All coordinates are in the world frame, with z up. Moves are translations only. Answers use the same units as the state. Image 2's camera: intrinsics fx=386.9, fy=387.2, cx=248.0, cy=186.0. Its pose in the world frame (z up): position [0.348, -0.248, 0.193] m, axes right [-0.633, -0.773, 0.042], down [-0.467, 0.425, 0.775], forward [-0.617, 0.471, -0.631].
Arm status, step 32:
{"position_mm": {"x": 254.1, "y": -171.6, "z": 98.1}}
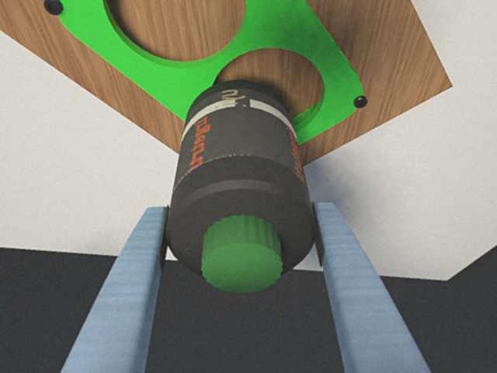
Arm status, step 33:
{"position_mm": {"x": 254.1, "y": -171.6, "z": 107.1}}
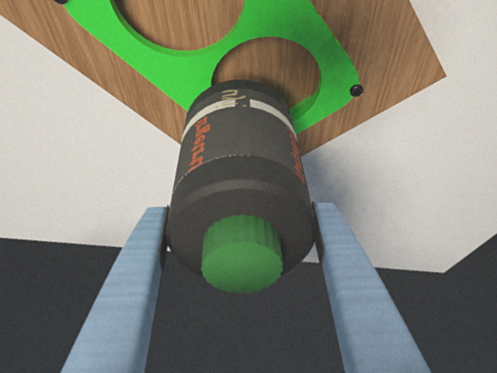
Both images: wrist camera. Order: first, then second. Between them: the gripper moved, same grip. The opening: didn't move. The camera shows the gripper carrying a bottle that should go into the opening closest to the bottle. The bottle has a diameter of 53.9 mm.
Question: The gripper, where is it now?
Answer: {"x": 254.1, "y": -171.6, "z": 107.1}

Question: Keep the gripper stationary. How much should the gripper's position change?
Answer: {"x": 0.0, "y": 0.0, "z": 0.0}
